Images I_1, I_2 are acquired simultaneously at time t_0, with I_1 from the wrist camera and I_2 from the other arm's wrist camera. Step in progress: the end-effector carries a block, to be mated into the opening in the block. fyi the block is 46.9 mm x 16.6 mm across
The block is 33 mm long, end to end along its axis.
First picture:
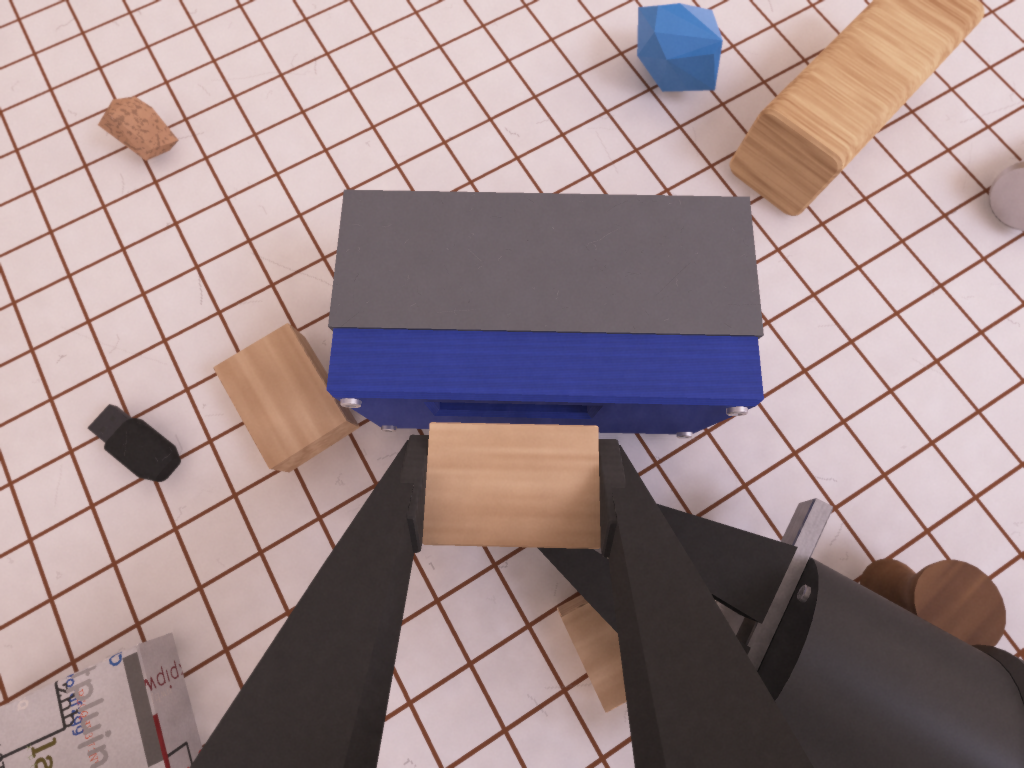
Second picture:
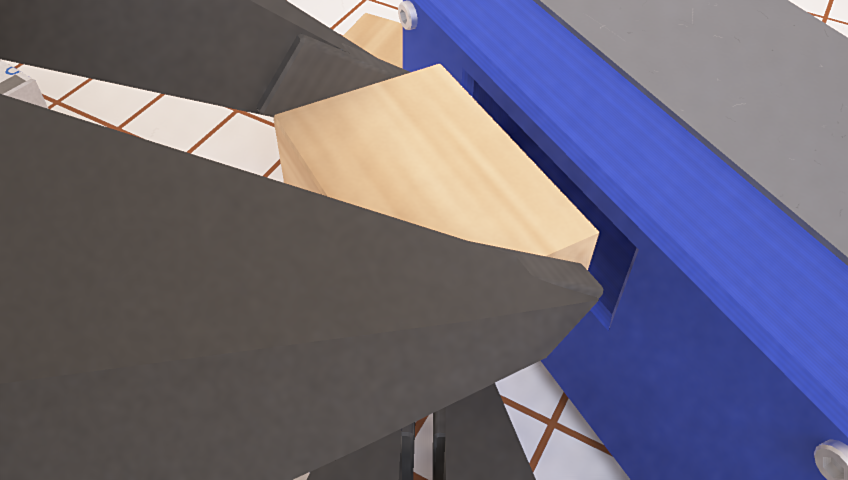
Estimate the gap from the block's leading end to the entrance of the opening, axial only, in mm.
6.7 mm

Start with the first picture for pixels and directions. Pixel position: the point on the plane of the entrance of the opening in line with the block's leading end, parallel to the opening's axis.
(514, 405)

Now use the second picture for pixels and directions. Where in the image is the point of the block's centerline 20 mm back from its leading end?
(405, 213)

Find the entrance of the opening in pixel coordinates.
(531, 193)

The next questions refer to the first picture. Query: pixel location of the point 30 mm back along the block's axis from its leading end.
(511, 534)

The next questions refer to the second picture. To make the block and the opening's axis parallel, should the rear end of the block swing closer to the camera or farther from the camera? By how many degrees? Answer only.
0 deg

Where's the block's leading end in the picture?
(507, 174)

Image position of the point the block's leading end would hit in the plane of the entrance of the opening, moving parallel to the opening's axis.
(539, 162)

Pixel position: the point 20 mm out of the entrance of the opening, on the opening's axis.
(438, 230)

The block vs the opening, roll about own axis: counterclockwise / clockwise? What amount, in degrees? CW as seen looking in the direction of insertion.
0 deg

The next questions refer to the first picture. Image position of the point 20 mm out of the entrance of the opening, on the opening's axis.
(511, 475)

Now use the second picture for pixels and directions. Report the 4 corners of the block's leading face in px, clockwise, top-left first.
(442, 66), (598, 231), (579, 295), (439, 132)

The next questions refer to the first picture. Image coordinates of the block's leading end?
(513, 428)

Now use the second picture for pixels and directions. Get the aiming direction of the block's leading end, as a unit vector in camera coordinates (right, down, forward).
[0.87, -0.35, 0.34]

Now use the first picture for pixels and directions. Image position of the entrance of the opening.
(513, 411)

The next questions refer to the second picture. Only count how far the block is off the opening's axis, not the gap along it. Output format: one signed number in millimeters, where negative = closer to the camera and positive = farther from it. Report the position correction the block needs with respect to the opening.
6.6

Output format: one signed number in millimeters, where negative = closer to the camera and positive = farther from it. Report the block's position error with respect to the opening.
-6.6

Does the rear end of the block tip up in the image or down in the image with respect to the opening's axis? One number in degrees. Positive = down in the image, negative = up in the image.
0

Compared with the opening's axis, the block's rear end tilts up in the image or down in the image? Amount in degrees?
0 deg
